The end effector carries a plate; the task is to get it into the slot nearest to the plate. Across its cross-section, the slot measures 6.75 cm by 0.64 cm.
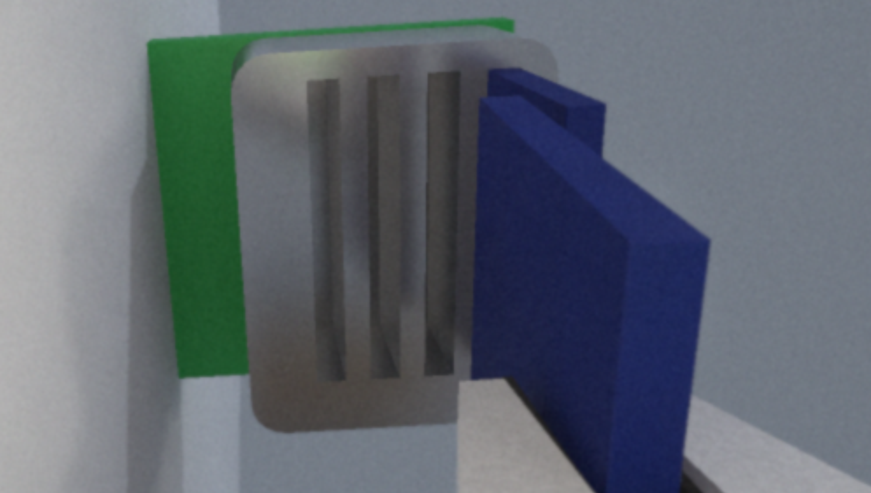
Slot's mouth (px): (441,232)
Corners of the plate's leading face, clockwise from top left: (478,96), (519,95), (502,464), (467,462)
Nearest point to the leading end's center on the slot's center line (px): (492,301)
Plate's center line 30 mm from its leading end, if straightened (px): (582,414)
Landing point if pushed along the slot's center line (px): (440,226)

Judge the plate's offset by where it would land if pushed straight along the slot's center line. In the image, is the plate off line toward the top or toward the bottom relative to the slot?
Toward the top

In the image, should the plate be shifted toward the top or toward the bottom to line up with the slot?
Toward the bottom

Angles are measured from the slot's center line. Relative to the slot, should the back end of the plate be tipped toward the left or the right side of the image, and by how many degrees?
Toward the right side, 6.9 degrees

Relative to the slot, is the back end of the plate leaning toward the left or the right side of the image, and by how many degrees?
Toward the left side, 6.9 degrees

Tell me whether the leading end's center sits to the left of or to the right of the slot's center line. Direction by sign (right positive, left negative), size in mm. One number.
-0.2

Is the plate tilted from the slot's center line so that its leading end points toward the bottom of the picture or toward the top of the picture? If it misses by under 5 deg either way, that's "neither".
neither
